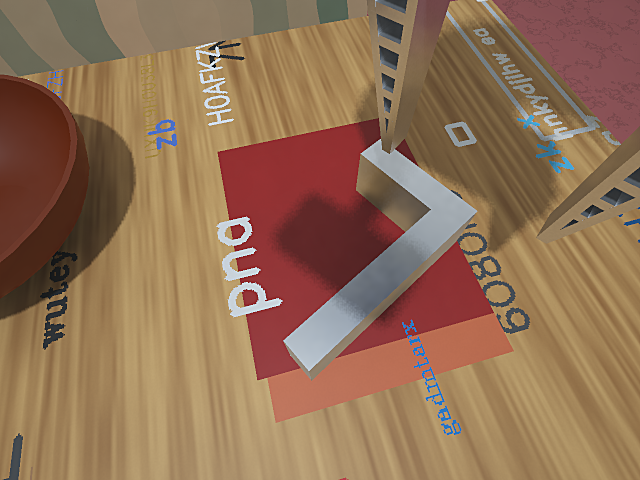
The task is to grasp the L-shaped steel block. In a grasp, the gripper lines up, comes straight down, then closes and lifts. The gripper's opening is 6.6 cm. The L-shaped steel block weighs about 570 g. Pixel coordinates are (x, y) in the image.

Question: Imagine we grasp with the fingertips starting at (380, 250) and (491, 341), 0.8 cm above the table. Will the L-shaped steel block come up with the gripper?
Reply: Yes
